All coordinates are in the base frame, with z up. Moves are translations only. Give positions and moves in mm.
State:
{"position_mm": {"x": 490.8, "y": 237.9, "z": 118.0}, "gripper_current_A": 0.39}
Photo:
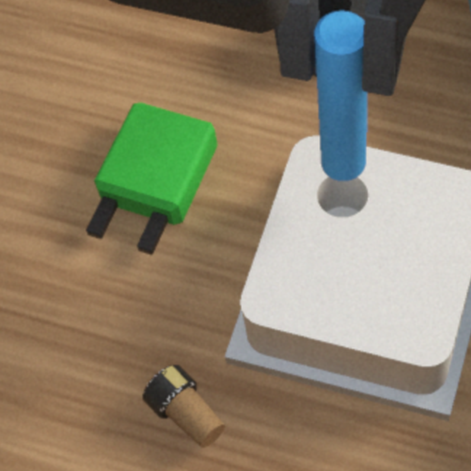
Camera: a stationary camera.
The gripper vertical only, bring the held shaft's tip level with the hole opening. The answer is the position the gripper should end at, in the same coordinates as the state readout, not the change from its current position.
{"x": 490.8, "y": 237.9, "z": 95.0}
